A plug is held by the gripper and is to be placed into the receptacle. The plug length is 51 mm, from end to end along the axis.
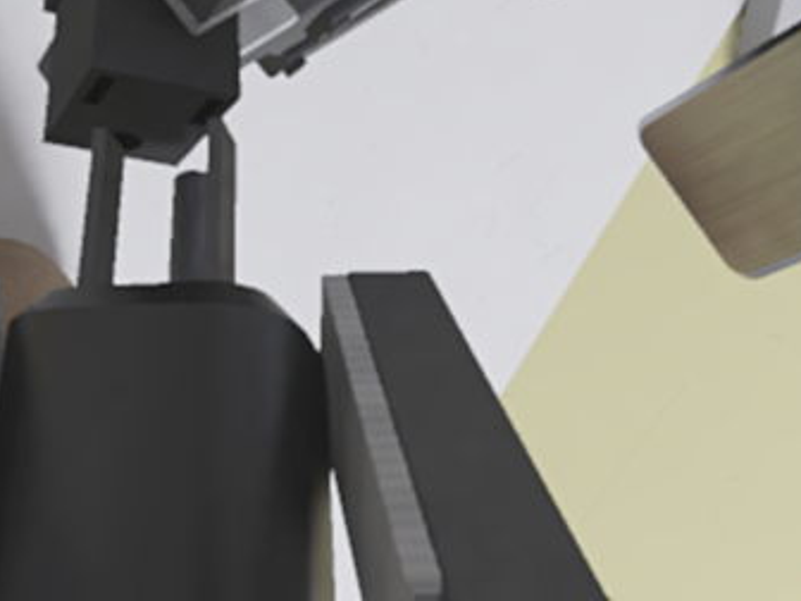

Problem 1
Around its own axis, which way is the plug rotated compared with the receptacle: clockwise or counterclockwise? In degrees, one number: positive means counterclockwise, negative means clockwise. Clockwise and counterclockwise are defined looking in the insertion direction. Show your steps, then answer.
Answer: Across its leading end, its midline runs from [119, 158] to [241, 149]
Matched to the receptacle, that would run from [119, 140] to [238, 167]
So it's rolled about 38° counterclockwise
Answer: 38
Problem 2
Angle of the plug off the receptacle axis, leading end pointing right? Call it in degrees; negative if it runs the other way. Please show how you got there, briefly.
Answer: Leading end at [179, 154]
30 mm back along its center line: [163, 458]
If it were straight, that would be at [176, 459]
The difference has a component of 12.9 px left
At about 10.87 px/mm, that's 12.9 / 10.87 = 1.2 mm
Its back end leans asin(1.2 / 30) = 2° that way, so its leading end points right
Answer: 2
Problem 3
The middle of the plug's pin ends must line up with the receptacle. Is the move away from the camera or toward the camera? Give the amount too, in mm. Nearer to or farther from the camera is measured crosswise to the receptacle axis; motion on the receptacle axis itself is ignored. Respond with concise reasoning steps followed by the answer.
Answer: Leading end at [179, 154], receptacle at [137, 121]
Gap along the axis ≈ 4.4 mm
Pushed straight in, it lands at [179, 117]
Its miss has a component of 4.9 px toward the camera
Scale that way ≈ 4.05 px/mm
Offset = 4.9 / 4.05 = 1.2 mm
Answer: away, 1.2 mm
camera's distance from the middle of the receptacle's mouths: 12.0 cm
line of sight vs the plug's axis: 65°
